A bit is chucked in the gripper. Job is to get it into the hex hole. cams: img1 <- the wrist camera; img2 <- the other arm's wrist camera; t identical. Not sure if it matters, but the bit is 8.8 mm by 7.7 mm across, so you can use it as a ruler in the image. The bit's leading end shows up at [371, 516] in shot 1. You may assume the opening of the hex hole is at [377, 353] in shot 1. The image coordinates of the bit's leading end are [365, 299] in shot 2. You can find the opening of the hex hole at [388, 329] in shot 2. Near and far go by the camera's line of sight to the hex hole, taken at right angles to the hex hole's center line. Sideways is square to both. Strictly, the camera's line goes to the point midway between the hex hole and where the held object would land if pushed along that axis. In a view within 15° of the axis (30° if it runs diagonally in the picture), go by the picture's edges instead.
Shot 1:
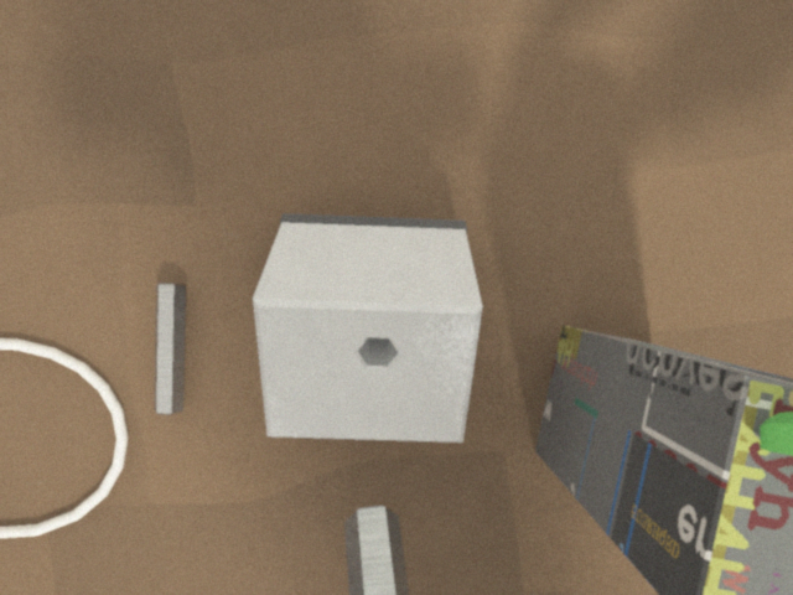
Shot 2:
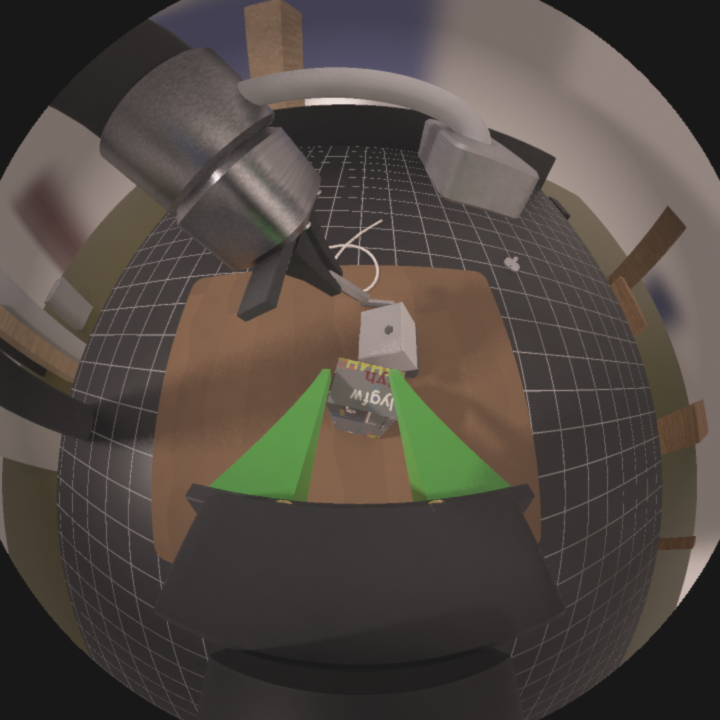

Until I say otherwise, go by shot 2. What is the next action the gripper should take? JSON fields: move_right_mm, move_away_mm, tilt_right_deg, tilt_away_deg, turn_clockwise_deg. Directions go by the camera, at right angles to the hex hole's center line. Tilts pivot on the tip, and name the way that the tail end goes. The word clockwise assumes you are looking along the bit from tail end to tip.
{"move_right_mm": -0.8, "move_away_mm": 0.6, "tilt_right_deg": 15, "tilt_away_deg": 0, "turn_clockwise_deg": 2}
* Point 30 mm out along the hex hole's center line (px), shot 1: [373, 454]
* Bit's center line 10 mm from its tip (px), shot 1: [377, 580]
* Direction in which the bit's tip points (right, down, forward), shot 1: [-0.13, -0.70, 0.70]
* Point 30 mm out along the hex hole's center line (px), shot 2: [373, 310]
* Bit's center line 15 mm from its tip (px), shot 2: [351, 290]
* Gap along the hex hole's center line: 44.2 mm
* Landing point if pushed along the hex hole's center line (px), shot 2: [389, 329]
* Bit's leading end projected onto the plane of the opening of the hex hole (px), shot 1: [378, 350]
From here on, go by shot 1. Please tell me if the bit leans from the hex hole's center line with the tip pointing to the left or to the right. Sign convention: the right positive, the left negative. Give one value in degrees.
-8
